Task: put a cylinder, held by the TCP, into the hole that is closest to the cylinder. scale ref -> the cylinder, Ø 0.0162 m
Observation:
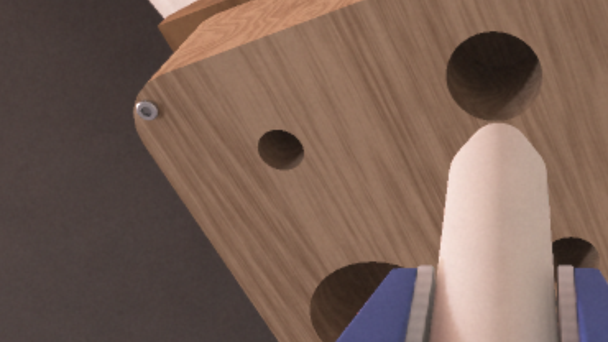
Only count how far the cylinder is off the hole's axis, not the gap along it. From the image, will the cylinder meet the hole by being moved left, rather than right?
Yes
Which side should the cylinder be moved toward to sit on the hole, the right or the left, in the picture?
left
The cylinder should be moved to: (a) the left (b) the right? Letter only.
a
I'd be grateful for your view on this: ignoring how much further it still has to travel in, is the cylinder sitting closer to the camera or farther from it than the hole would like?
farther
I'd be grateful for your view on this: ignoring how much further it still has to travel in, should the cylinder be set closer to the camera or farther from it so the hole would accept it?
closer
